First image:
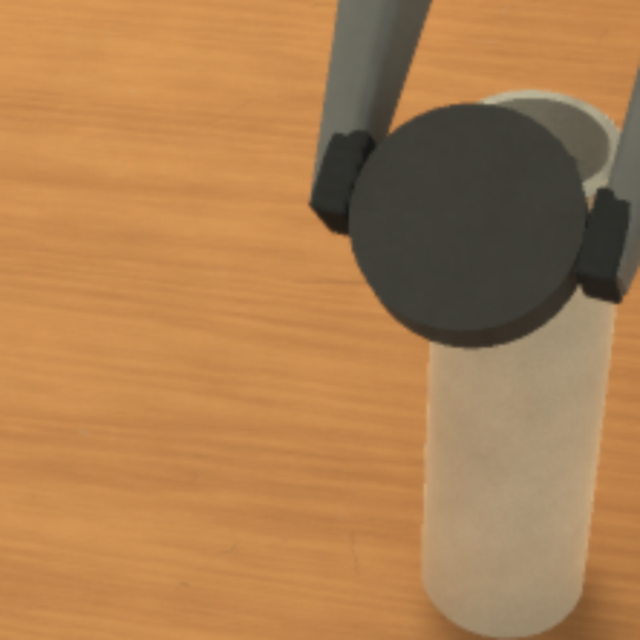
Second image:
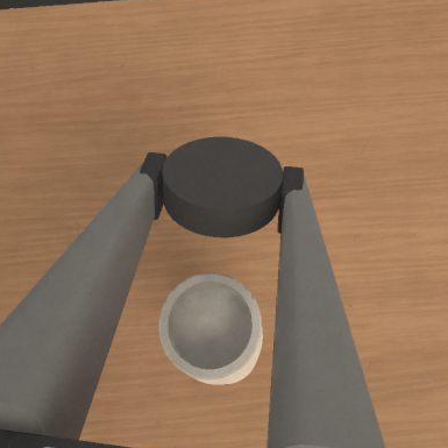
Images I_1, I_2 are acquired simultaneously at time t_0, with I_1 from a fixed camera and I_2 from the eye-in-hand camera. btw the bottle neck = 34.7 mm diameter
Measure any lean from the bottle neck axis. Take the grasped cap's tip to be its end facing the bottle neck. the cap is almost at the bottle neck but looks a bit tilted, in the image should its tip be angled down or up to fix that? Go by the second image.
its tip should be angled up.
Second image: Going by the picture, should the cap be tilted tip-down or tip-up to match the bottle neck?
tip-up
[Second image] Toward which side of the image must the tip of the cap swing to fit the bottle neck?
Right
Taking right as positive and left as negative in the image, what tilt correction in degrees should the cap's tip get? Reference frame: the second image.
4°
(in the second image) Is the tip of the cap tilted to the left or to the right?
The tip is tilted to the left.
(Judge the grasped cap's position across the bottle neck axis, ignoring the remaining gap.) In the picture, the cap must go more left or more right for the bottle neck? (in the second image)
More left
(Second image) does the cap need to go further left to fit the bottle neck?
yes
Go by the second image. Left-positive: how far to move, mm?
4 mm
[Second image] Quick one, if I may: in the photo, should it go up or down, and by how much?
Down, 41 mm
